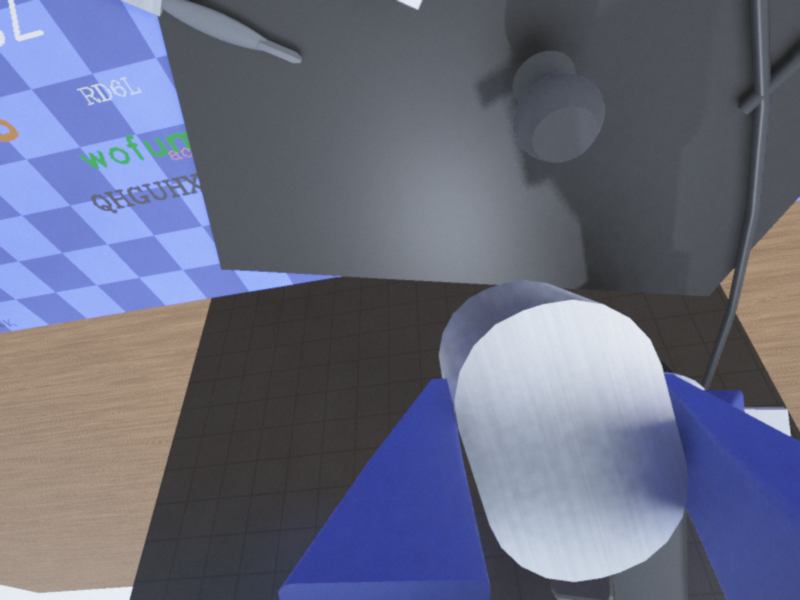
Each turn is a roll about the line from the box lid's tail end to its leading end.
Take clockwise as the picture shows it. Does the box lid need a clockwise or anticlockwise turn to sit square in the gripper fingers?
clockwise
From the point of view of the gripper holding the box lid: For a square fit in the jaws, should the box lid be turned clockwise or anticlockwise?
clockwise
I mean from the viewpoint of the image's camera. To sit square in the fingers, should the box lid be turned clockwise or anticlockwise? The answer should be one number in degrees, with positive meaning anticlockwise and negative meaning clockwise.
-17
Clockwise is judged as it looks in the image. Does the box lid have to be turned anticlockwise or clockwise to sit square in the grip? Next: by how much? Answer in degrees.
clockwise, 17°
